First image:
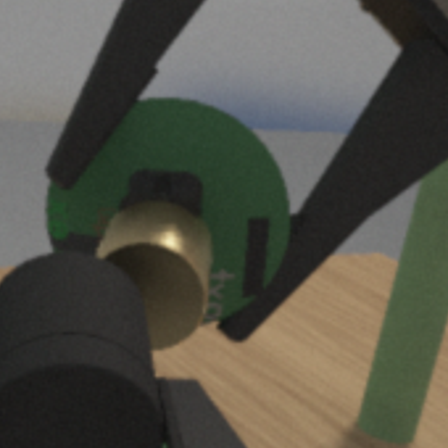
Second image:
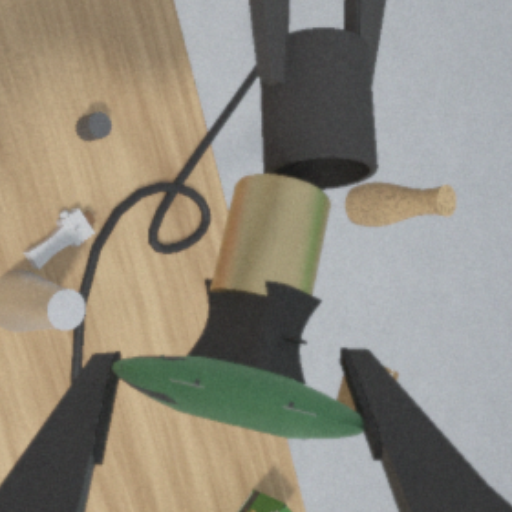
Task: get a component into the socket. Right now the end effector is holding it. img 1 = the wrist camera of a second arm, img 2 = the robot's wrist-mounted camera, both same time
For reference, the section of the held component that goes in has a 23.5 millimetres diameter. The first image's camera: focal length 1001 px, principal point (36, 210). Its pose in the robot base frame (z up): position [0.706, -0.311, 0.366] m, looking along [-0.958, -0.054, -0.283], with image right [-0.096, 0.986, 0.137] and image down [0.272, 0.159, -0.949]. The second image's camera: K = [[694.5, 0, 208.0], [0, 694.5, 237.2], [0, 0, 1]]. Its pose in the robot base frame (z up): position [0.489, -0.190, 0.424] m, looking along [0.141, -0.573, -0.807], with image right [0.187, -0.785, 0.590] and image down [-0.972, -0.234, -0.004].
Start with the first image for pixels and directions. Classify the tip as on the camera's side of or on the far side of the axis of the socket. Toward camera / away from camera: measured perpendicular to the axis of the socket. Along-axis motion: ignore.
Far side

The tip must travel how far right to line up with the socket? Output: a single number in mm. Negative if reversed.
-15.1

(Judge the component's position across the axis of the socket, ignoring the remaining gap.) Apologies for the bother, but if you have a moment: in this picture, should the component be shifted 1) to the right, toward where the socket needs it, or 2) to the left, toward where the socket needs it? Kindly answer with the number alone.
2

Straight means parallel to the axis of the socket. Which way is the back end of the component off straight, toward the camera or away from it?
Away from the camera, by 11°.
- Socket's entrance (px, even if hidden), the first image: (65, 319)
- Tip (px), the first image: (145, 297)
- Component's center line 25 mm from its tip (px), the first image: (156, 252)
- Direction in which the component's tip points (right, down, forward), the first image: [-0.20, 0.30, -0.93]
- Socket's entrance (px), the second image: (320, 174)
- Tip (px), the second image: (283, 192)
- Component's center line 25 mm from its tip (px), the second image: (261, 292)
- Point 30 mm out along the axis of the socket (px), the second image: (326, 289)
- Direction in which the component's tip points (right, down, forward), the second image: [0.23, -0.94, 0.24]
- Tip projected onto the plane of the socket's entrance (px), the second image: (281, 161)
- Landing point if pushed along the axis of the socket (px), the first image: (148, 320)
